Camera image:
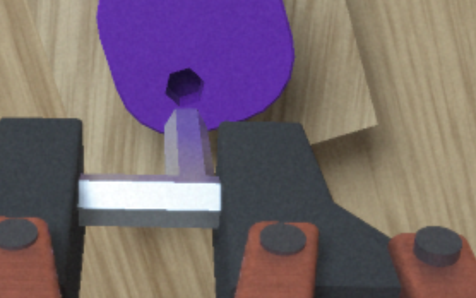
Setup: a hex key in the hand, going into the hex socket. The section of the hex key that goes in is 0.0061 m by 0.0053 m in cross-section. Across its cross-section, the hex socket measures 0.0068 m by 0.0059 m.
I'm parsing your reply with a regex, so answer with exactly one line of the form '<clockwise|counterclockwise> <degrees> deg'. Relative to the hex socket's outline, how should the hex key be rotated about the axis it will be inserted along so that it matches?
counterclockwise 18 deg
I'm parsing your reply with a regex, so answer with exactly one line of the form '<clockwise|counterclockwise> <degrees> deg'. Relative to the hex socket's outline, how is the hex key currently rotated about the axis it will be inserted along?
clockwise 18 deg
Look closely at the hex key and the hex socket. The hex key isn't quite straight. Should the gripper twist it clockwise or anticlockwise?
anticlockwise
